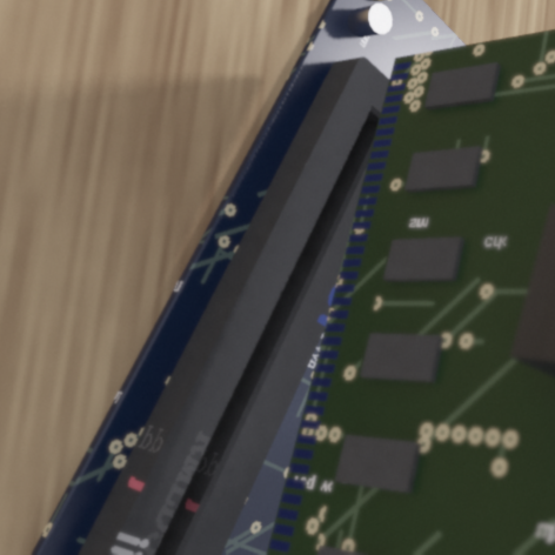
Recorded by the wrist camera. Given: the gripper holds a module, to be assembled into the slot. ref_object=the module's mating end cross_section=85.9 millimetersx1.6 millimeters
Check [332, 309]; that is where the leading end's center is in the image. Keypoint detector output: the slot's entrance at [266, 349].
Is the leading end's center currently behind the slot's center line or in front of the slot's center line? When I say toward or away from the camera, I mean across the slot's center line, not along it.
Behind
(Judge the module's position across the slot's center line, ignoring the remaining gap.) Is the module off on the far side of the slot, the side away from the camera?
Yes
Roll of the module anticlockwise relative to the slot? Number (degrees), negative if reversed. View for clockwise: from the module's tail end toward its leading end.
7.7
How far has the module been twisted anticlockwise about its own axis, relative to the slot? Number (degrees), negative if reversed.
7.7
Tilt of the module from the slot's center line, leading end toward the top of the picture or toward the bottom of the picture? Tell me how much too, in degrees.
4.6° down
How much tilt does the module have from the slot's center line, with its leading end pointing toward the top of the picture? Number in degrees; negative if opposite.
-4.6
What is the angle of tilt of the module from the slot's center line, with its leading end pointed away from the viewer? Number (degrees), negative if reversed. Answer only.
-7.7
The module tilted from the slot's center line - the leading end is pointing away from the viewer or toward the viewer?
Toward
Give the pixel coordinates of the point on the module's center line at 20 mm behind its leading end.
[440, 310]
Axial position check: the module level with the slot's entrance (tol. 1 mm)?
No
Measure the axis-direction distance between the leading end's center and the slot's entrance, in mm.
11.5
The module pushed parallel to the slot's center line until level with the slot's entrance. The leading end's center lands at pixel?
[286, 304]
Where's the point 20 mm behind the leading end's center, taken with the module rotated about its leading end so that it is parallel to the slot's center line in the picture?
[426, 319]
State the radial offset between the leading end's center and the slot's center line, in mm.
7.7
